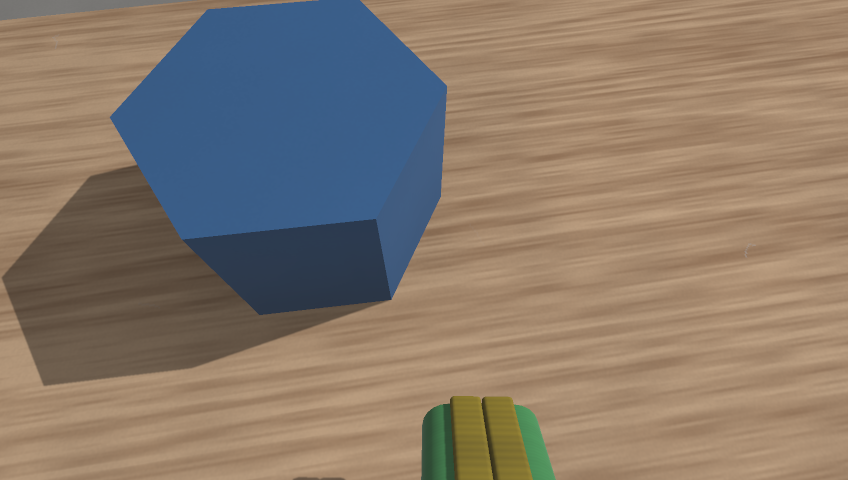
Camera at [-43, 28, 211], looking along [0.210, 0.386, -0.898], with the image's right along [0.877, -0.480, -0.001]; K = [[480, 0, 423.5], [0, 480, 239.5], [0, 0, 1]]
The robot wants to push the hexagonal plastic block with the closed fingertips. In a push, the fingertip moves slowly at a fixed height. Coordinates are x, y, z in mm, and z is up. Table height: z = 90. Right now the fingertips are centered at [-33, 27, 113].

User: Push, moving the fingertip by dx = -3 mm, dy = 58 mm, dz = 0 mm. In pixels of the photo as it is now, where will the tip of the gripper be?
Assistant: [335, 219]

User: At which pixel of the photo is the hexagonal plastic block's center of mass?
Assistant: [305, 164]

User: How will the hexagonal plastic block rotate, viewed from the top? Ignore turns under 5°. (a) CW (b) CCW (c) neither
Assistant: c
